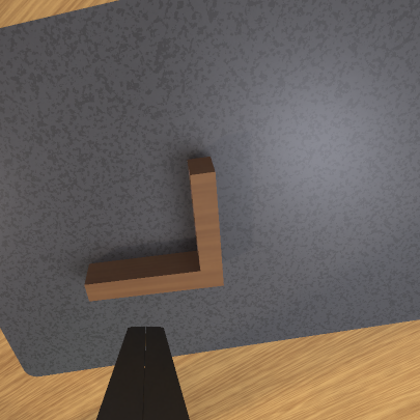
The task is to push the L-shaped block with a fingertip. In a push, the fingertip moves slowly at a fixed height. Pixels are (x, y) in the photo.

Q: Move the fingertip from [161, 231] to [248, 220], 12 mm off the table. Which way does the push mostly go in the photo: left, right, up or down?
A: right

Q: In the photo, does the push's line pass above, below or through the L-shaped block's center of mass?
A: Above it

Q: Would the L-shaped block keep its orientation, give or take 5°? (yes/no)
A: no
